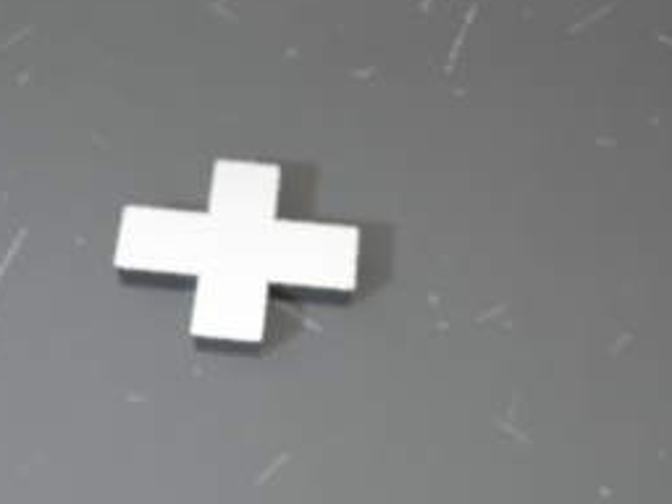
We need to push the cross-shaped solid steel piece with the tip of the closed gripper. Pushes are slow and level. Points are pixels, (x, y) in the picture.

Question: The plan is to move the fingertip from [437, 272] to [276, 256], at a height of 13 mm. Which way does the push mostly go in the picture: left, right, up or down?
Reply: left

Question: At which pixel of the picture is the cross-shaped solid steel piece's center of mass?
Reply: [237, 257]

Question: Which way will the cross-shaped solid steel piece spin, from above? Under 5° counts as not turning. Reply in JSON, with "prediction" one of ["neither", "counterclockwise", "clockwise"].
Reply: {"prediction": "neither"}
